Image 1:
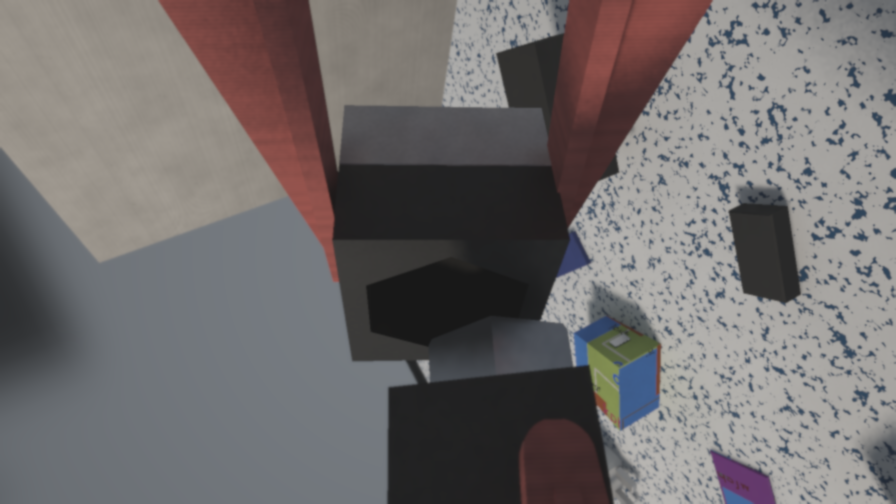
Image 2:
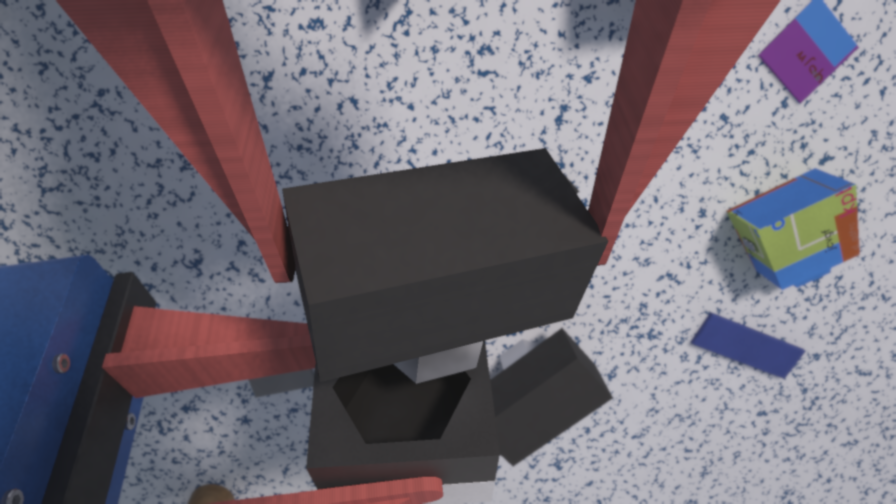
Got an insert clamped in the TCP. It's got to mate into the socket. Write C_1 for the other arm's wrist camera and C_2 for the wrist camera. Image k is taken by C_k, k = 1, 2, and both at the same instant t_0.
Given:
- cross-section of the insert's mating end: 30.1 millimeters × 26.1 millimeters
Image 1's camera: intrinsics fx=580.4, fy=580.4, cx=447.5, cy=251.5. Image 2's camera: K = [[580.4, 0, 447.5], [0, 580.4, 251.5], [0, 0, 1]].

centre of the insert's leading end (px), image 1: [501, 344]
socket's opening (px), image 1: [445, 309]
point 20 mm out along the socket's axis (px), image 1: [451, 410]
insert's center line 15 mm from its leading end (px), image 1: [508, 421]
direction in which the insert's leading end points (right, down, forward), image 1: [-0.05, -0.86, 0.52]
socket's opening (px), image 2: [402, 383]
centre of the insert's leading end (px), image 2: [429, 333]
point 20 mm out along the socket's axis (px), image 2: [396, 339]
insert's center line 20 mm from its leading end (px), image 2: [435, 285]
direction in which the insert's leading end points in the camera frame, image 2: [-0.10, 0.65, 0.76]
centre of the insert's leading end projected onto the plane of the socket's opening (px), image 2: [429, 341]
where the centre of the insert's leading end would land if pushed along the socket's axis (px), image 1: [499, 327]

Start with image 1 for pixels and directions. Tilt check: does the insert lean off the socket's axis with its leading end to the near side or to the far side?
near side

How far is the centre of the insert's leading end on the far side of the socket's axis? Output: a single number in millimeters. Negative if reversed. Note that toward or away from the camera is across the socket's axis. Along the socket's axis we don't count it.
8.7

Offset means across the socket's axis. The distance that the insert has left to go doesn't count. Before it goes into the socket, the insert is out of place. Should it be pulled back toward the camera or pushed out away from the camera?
Pulled back

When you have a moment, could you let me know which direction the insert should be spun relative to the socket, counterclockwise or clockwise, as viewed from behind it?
Clockwise

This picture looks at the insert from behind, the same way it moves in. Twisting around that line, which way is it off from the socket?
Counterclockwise.

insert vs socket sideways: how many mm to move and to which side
10.1 mm, left

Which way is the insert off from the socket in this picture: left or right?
right
